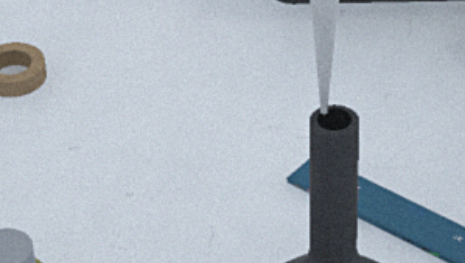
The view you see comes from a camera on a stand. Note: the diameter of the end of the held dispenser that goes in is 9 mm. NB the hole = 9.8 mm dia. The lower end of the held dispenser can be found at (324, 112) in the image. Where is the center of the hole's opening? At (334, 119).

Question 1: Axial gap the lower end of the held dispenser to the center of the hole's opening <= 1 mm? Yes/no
Yes
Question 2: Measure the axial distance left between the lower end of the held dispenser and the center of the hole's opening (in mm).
0 mm
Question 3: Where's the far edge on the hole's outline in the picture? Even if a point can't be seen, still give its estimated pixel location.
(334, 108)
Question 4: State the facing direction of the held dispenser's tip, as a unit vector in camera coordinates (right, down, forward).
[0.04, 0.76, 0.65]
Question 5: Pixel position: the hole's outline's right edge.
(352, 119)
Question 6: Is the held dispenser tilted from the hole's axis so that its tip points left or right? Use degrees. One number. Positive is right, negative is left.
0
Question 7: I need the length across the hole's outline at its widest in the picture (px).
36 px
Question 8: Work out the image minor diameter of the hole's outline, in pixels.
22 px
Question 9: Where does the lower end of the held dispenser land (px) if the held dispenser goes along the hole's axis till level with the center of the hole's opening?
(324, 112)
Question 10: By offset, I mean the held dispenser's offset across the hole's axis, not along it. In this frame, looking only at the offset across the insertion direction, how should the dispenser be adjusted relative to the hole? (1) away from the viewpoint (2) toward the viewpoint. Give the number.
2
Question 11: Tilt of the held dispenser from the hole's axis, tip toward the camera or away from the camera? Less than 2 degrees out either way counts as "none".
none
